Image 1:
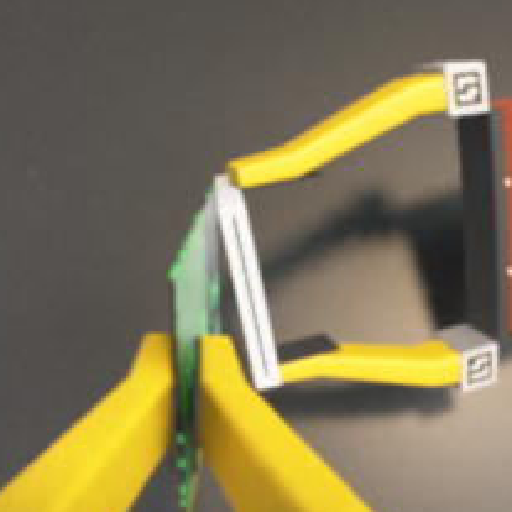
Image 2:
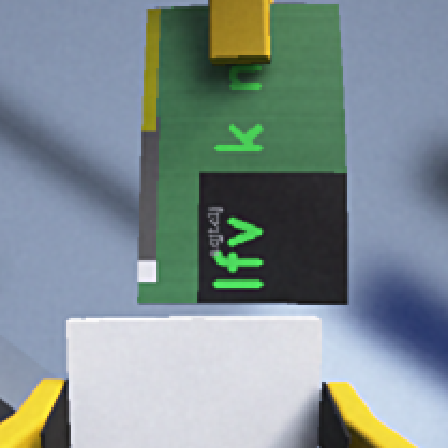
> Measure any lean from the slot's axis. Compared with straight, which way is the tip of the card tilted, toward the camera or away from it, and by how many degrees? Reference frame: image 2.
Toward the camera, 6.1°
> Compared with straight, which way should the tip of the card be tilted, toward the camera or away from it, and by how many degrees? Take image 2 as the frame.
Away from the camera, 6.1°
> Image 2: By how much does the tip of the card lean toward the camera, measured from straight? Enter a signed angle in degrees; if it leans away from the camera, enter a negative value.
6.1°
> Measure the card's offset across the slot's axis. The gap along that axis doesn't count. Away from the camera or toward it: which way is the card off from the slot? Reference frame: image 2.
away
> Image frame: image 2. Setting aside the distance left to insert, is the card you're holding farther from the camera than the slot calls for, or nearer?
Farther
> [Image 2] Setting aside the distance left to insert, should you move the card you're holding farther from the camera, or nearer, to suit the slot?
Nearer
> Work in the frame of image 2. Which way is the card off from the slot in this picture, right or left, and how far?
Right, 11.7 mm
